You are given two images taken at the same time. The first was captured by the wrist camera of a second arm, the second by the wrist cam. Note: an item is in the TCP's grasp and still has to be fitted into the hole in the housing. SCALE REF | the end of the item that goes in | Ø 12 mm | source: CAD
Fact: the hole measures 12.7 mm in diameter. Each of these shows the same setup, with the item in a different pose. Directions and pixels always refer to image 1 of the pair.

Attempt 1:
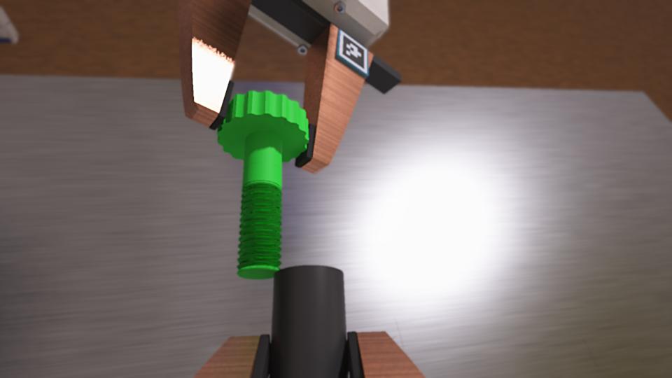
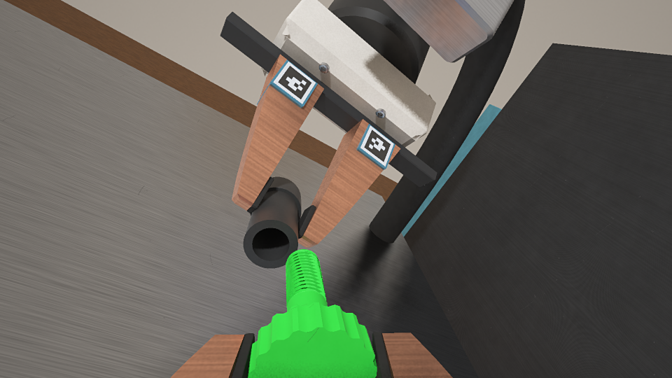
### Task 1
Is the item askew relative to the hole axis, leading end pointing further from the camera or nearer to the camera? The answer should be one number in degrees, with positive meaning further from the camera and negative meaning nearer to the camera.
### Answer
1

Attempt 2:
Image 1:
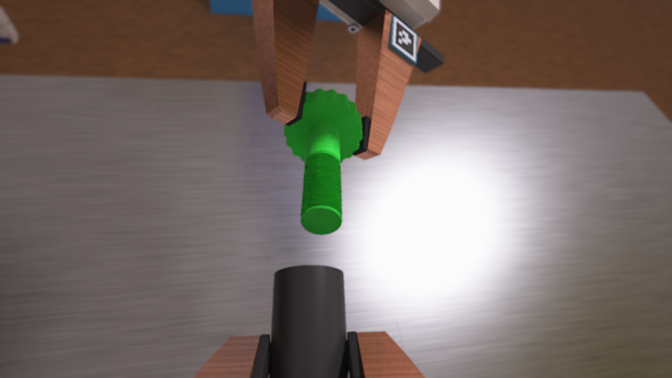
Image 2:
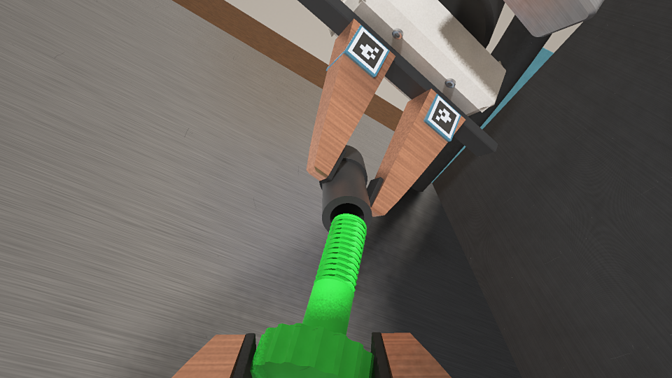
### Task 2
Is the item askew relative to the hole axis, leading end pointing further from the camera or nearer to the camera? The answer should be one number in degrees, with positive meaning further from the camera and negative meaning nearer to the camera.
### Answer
-19
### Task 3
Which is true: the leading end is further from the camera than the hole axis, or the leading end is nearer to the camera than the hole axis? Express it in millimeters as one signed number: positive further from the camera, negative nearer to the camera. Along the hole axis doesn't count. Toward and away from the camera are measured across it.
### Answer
-4.4

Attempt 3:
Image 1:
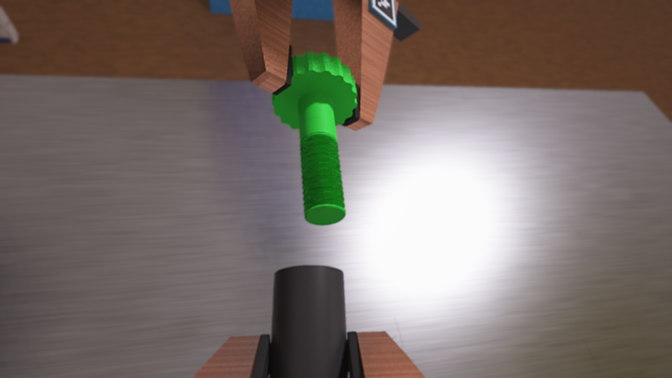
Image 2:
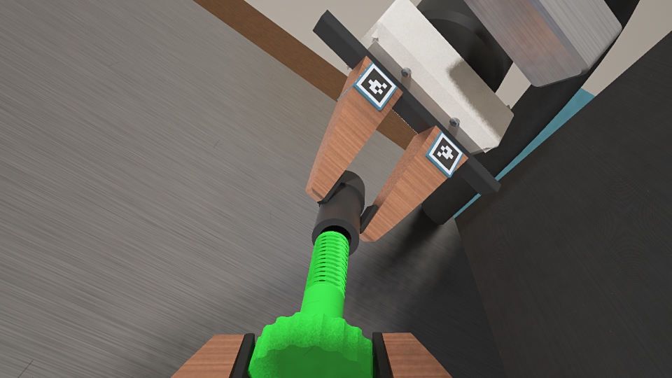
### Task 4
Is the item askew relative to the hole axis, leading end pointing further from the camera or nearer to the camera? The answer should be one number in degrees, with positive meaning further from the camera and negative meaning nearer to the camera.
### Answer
-3
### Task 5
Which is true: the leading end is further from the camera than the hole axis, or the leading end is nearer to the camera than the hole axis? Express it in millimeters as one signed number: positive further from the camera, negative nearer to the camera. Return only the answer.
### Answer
-5.5

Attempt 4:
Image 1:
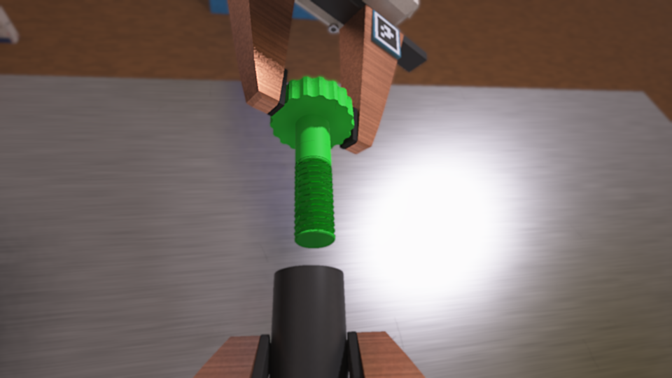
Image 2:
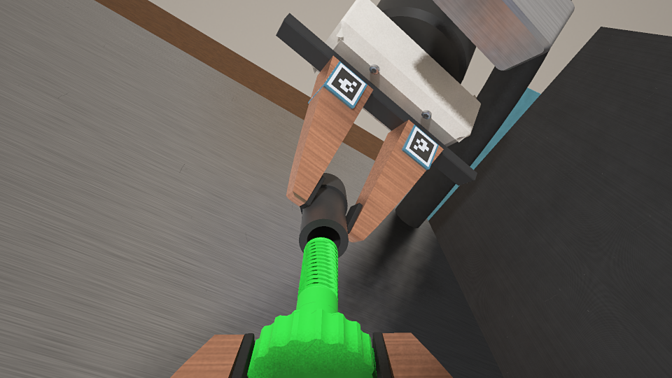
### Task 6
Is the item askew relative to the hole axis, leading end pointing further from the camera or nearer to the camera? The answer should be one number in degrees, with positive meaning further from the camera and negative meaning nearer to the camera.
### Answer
-4
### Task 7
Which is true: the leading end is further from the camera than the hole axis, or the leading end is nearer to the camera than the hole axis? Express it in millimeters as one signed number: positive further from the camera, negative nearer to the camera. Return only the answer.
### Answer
-0.7

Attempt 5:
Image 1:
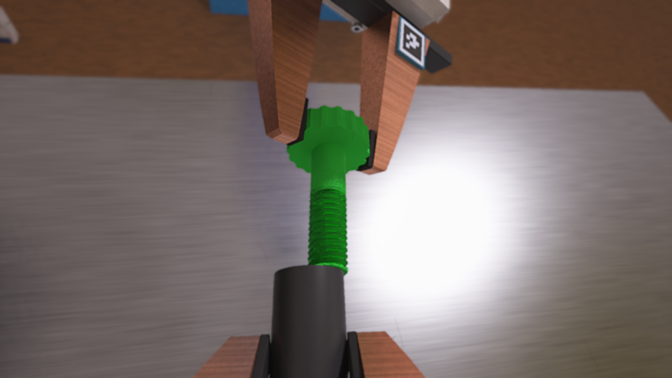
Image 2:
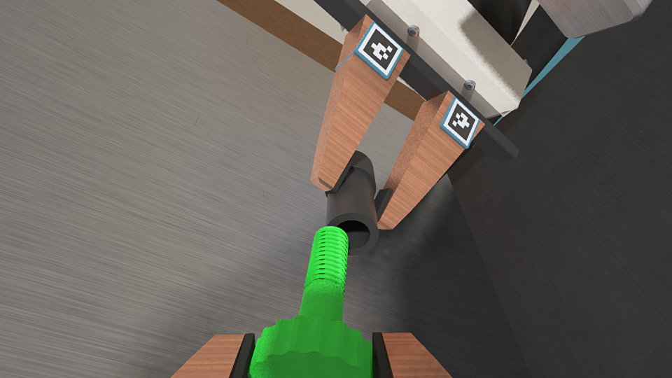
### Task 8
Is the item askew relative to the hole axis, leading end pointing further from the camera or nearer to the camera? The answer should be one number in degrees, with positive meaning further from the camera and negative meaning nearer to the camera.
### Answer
-3
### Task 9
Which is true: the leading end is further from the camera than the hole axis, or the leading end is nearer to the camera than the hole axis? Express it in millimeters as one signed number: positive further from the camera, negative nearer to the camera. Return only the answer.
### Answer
4.7

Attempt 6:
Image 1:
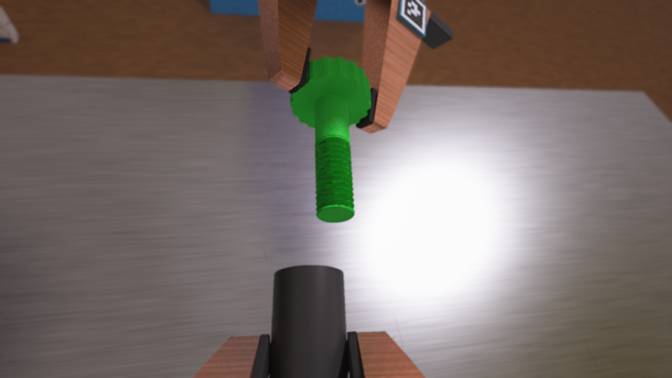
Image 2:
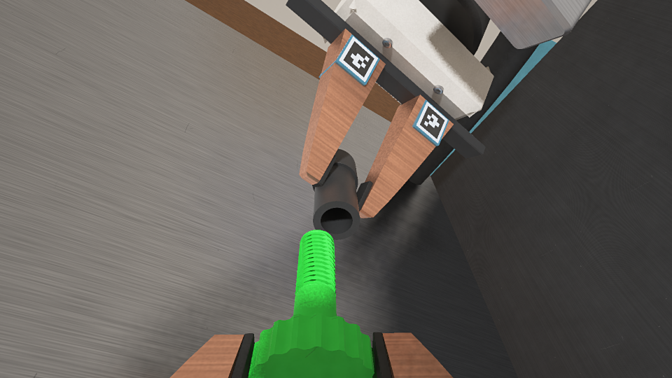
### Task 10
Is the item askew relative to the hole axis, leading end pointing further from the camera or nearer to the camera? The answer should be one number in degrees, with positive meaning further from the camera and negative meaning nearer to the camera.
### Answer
0
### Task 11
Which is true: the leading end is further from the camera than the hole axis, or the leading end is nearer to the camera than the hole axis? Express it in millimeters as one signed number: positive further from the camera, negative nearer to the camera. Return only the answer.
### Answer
1.7
